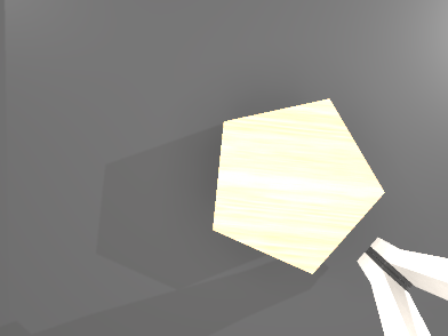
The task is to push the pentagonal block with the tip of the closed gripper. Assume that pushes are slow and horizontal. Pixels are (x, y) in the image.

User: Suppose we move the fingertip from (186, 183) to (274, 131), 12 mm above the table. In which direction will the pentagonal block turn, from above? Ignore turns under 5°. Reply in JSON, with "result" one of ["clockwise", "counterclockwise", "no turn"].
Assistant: {"result": "clockwise"}
